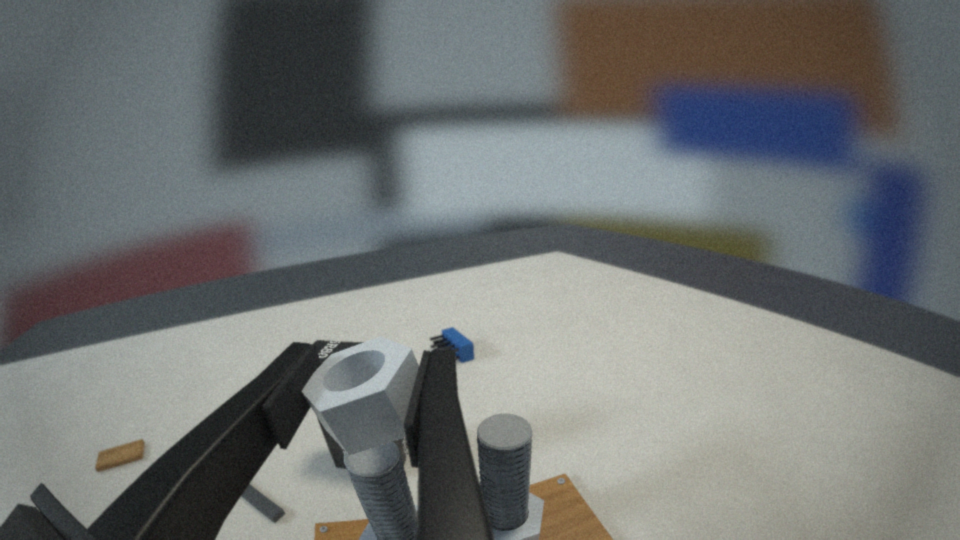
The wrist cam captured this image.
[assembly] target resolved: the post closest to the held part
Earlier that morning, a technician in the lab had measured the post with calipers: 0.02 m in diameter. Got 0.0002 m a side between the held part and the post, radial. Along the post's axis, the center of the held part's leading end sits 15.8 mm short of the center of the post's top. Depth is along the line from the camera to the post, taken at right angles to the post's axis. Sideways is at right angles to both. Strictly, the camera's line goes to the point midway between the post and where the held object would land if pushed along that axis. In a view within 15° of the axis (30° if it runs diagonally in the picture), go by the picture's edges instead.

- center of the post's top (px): (370, 454)
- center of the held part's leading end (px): (376, 412)
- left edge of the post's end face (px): (345, 459)
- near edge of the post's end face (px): (376, 472)
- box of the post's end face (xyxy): [345, 436, 397, 473]
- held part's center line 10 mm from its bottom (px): (363, 388)
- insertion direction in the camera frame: [0.03, 0.96, 0.28]
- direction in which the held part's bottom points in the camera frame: [0.26, 0.91, 0.34]
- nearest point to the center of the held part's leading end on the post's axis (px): (360, 418)
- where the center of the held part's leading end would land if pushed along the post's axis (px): (386, 448)
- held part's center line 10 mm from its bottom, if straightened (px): (370, 386)
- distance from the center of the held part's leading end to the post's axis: 5.7 mm
